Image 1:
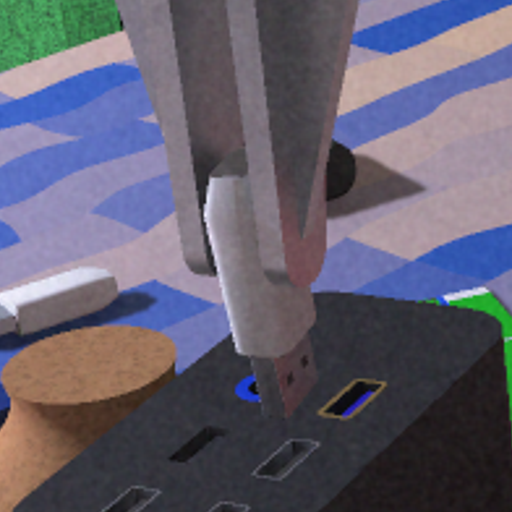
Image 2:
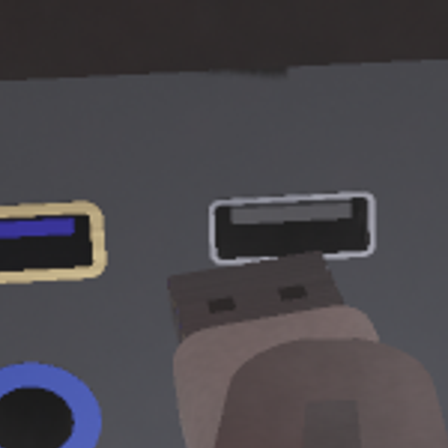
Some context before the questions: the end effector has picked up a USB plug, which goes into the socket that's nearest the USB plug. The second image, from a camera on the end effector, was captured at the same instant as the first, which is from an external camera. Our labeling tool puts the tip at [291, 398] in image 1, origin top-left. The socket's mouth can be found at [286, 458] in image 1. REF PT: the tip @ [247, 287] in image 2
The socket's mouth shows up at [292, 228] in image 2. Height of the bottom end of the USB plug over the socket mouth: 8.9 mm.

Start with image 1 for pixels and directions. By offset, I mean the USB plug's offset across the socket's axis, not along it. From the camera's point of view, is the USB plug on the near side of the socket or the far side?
The far side.

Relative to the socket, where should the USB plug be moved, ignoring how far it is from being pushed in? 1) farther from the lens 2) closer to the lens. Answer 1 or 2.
2

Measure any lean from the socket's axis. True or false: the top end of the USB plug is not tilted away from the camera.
True

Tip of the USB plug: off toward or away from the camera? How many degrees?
Away, 5°

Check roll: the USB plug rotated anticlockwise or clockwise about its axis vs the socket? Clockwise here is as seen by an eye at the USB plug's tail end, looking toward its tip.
anticlockwise

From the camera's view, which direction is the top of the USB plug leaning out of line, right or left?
Left

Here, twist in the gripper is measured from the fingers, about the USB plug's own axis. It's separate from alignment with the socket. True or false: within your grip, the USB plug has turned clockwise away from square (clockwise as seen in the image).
False

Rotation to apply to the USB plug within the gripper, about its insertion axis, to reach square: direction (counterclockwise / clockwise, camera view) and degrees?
clockwise, 4°

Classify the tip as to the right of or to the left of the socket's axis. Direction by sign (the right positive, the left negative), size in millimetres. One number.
2.3

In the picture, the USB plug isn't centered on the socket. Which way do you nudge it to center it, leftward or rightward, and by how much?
Leftward, 2.3 mm
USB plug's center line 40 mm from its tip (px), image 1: [241, 179]
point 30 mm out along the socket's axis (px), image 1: [261, 290]
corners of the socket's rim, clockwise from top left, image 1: [253, 474], [292, 439], [318, 443], [279, 478]
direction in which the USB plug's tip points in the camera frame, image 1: [0.15, 0.81, 0.56]
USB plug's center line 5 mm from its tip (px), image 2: [258, 320]
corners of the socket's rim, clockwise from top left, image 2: [213, 205], [369, 196], [369, 251], [216, 259]
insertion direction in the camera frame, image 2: [-0.10, -0.45, 0.89]
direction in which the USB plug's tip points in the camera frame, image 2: [-0.21, -0.45, 0.87]
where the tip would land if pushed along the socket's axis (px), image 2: [240, 232]
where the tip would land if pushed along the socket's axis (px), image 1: [298, 447]
